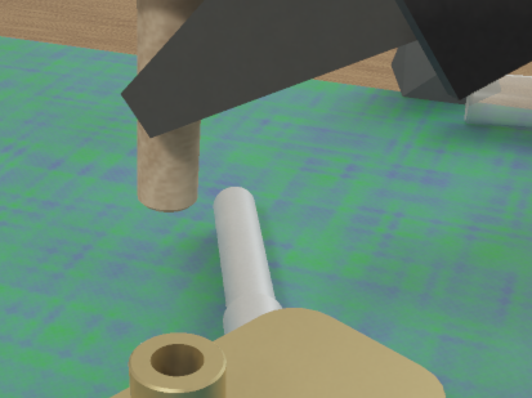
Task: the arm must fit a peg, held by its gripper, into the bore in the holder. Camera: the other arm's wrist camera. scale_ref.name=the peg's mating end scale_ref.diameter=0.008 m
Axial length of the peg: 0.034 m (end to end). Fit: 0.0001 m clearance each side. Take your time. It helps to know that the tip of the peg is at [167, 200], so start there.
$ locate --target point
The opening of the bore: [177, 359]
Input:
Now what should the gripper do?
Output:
Tilt the peg's upper end 3° to the left, pivoting on its leading end. Shift the peg 0.1 cm to the right. Then guide it straight in.
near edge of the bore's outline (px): [177, 376]
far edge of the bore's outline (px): [176, 343]
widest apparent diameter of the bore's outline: 54 px
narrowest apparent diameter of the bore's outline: 33 px
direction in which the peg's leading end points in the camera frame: [-0.03, 0.80, 0.60]
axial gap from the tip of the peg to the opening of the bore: 2.7 cm
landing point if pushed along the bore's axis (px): [172, 360]
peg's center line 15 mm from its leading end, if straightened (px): [164, 90]
